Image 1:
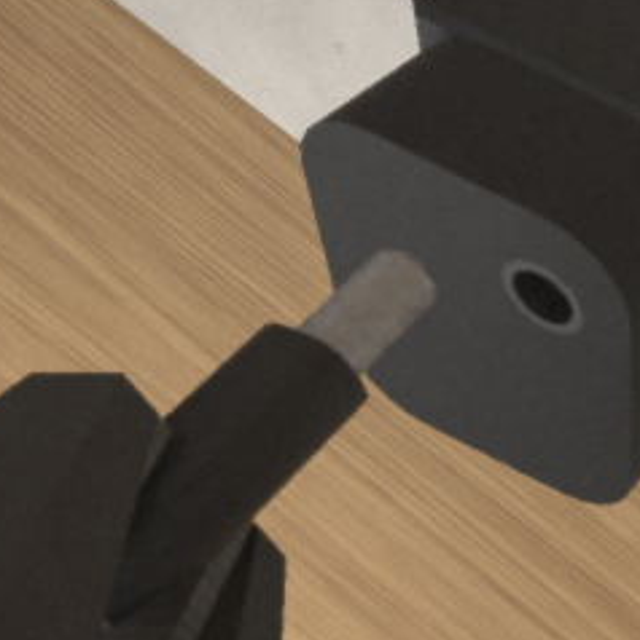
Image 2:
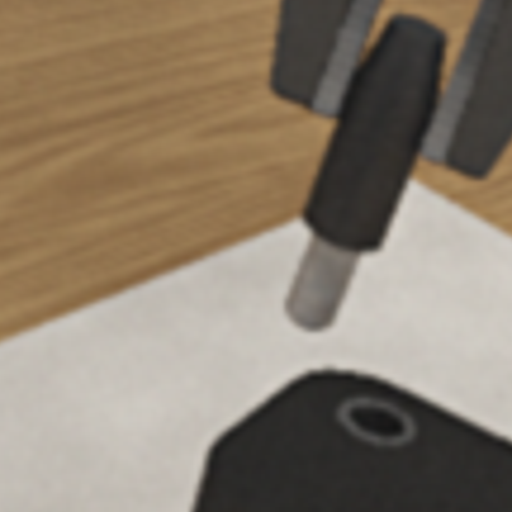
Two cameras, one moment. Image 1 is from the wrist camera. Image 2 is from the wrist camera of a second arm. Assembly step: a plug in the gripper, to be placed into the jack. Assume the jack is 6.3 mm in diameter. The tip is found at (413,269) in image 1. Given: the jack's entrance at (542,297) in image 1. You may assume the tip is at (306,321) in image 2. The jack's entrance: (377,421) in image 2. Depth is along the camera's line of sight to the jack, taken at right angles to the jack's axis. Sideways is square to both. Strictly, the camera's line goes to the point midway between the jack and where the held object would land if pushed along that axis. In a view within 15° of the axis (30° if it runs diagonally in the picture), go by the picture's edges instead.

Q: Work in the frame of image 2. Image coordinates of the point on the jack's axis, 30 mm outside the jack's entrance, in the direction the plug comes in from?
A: (456,161)

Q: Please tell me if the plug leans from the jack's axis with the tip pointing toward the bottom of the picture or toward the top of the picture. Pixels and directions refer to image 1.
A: up

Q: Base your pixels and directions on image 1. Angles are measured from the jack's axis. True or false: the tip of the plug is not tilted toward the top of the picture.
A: False

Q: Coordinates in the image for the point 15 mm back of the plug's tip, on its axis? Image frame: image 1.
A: (276,403)

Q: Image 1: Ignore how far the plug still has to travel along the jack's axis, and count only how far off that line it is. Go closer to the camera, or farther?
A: Farther.

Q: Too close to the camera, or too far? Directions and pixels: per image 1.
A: Too close.

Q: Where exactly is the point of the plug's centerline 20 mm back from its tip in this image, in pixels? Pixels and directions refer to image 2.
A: (373,149)

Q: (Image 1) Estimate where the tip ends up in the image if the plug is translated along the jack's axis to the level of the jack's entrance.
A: (491,203)

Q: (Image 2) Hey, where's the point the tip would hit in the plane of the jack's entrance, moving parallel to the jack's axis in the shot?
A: (283,399)

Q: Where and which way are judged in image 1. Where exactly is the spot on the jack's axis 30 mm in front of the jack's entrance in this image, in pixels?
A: (287,537)

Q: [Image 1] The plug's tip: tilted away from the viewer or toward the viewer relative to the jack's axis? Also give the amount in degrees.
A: 4 degrees toward

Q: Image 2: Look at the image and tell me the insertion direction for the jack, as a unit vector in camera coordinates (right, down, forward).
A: [-0.12, 0.85, 0.51]
